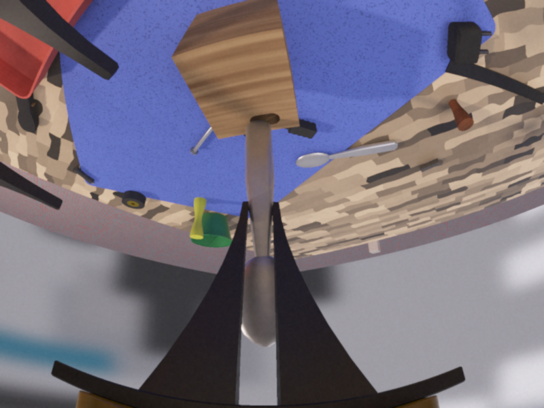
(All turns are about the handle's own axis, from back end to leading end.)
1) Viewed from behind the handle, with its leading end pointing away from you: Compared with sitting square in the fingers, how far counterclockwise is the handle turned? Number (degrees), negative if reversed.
6

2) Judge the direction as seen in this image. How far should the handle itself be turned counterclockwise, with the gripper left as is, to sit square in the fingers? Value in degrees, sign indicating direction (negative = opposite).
-6

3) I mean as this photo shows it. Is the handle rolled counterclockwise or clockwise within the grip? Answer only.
Counterclockwise
